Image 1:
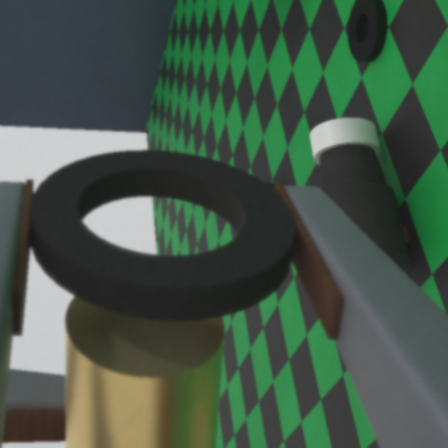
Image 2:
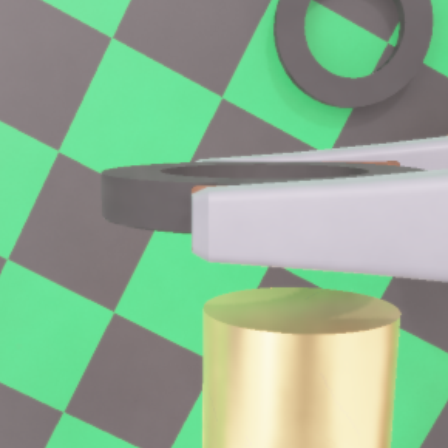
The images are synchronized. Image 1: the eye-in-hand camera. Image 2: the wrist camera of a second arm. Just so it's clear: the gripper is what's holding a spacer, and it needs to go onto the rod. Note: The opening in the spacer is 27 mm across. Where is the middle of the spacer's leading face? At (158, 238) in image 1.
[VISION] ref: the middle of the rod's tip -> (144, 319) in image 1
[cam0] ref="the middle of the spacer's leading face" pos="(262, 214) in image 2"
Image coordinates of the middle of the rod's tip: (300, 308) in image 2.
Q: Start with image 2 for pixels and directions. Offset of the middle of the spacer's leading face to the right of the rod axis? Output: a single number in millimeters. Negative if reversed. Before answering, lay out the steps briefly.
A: Leading end at (262, 214), rod at (300, 308)
Gap along the axis ≈ 12.1 mm
Pushed straight on, it lands at (260, 304)
Its miss has a component of 40.3 px to the left
Scale that way ≈ 7.49 px/mm
Offset = 40.3 / 7.49 = 5.4 mm
Answer: -5.4

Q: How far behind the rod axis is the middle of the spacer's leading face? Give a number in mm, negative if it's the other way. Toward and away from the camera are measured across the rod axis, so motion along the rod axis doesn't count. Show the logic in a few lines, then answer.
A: Image 2: leading end at (262, 214), rod at (300, 308)
Image 1: leading end at (158, 238), rod at (144, 319)
Let g be the gap along the axis, d the offset away from image 2's camera, and s the offset to the right in image 2
s ≈ -5.4 mm
In image 2 it looks 12.2 mm out along the axis: 0.97 g + 0.24 d + 0.01 s = 12.2
In image 1 it looks 1.9 mm across the axis (right is positive): 1.0 d = 1.9
Solving: g = 12.2 mm, d = 1.9 mm
Answer: 1.9

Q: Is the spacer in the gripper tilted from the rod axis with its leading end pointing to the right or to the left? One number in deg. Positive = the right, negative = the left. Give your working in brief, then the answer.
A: Leading end at (262, 214)
10 mm back along its center line: (264, 136)
If it were straight, that would be at (264, 136)
The difference has a component of 0.5 px to the left
At about 7.81 px/mm, that's 0.5 / 7.81 = 0.1 mm
Its tail end leans asin(0.1 / 10) = 1° that way, so its leading end points to the right
Answer: 1

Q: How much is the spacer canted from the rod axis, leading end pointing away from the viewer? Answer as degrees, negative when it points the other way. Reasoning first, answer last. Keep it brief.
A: If it were straight, the spacer would be seen about 82° from end-on
It's seen about 83° from end-on
Its tail end leans 83 - 82 = 1° away from the viewer, so its leading end points toward the viewer
Answer: -1
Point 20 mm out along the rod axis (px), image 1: (147, 212)
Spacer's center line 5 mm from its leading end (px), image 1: (160, 211)
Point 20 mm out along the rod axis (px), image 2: (306, 154)
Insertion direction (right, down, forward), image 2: [0.00, 0.96, 0.29]
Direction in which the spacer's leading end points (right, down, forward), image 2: [0.00, 0.96, 0.27]
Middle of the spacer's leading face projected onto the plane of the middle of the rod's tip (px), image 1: (156, 299)

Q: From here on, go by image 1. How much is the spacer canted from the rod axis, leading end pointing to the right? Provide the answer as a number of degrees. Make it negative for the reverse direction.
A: -1

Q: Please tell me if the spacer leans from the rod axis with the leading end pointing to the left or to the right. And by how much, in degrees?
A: 1 degree left
